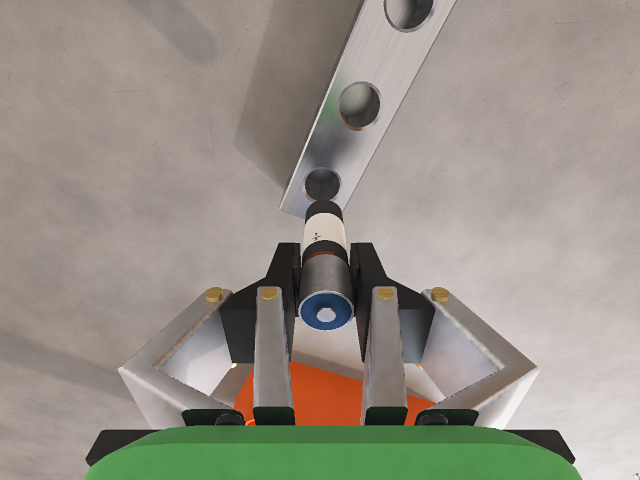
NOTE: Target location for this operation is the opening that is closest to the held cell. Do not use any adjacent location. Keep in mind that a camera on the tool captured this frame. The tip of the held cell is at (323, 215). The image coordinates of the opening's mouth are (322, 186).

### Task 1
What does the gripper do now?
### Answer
It's lined up and straight, so slide it straight in.
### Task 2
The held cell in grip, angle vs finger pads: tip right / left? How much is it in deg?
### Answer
0 degrees
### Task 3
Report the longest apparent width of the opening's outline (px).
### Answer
35
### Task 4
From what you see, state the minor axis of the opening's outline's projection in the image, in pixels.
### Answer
33
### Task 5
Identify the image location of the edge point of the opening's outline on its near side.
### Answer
(321, 169)
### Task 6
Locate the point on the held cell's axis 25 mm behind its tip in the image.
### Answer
(324, 243)
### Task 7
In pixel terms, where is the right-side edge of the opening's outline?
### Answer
(340, 186)
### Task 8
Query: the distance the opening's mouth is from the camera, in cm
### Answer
18.6 cm
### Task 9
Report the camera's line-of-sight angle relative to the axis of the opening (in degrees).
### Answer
23
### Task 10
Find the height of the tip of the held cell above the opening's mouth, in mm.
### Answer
36
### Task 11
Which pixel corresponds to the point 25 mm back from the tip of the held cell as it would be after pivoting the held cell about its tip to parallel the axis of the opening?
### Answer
(324, 243)
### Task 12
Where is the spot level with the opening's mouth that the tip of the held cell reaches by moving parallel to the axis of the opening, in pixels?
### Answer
(323, 187)
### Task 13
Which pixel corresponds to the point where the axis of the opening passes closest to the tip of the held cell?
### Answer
(322, 214)
